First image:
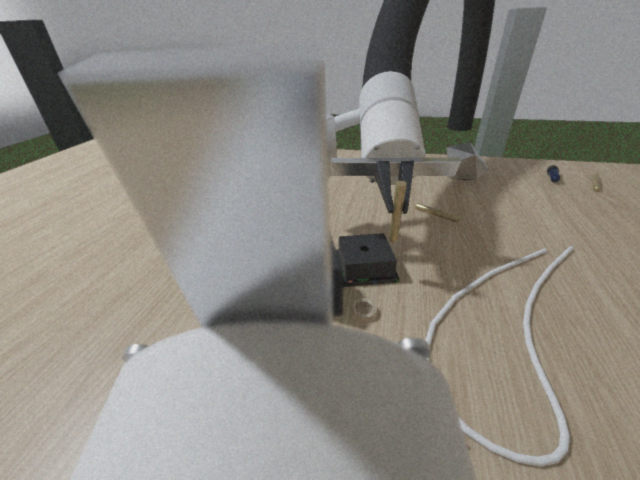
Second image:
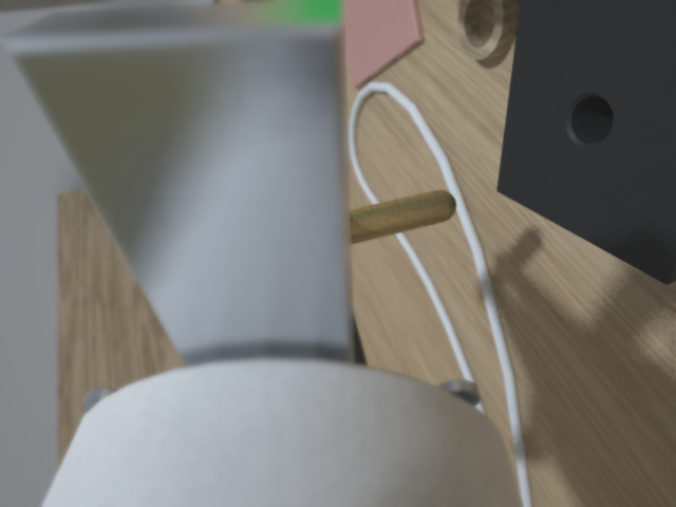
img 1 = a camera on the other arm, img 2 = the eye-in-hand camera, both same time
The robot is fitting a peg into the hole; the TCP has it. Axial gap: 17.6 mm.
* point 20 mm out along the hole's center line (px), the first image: [366, 230]
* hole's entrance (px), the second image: [588, 121]
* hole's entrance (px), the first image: [365, 248]
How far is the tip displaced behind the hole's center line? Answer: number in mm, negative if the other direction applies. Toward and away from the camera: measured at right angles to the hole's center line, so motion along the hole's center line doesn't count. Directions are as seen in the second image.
24.8
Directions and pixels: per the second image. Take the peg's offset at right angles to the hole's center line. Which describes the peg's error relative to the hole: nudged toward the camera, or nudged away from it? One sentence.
It's nudged away from the camera.
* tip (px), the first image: [392, 241]
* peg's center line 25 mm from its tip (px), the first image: [396, 218]
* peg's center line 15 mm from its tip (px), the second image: [397, 216]
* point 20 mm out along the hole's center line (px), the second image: [504, 144]
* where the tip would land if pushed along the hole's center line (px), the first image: [390, 257]
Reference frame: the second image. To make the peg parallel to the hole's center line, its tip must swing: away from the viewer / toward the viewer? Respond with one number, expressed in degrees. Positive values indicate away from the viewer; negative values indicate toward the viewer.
4
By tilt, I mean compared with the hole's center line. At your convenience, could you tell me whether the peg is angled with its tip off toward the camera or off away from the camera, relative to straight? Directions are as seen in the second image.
Toward
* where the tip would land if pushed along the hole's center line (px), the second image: [512, 184]
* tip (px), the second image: [454, 202]
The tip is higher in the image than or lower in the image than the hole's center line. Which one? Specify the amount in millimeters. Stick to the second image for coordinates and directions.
8.6 mm lower
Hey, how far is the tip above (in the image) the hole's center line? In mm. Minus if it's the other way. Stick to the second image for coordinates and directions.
-8.6
